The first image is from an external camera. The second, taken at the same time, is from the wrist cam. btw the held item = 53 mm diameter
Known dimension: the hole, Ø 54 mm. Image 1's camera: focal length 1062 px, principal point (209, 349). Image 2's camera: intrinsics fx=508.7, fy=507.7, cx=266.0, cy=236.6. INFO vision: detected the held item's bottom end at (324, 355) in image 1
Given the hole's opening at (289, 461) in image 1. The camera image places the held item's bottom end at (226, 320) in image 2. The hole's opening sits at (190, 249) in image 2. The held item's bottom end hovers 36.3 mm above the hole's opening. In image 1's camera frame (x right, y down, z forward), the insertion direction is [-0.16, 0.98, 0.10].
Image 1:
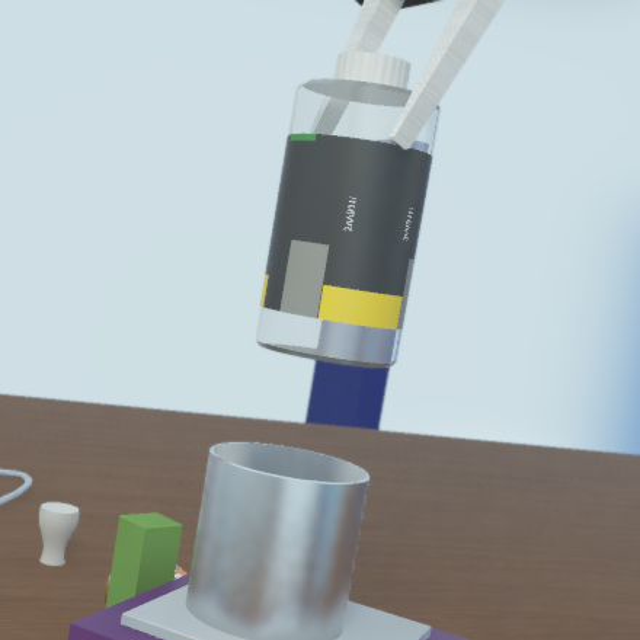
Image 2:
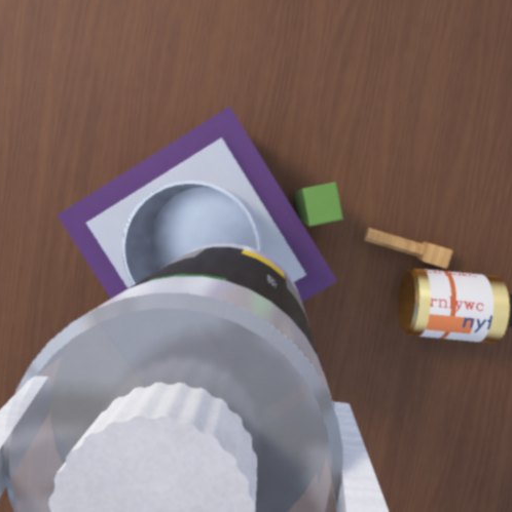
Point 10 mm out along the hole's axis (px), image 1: (294, 433)
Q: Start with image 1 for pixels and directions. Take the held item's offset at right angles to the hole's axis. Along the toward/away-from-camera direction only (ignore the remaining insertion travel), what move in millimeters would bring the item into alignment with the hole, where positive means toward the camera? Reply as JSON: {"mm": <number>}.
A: {"mm": 26.6}
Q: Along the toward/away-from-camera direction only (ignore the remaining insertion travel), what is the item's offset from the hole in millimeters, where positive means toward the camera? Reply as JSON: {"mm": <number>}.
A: {"mm": -26.6}
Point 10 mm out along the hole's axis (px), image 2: (186, 252)
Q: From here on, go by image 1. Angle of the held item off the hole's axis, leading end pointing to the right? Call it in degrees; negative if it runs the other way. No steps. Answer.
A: 0
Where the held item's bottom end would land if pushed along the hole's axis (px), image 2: (233, 299)
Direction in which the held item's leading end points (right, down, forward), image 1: [-0.16, 0.98, 0.10]
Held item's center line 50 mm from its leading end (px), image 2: (207, 368)
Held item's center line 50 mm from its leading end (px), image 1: (347, 221)
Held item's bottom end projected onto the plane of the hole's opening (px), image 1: (308, 451)
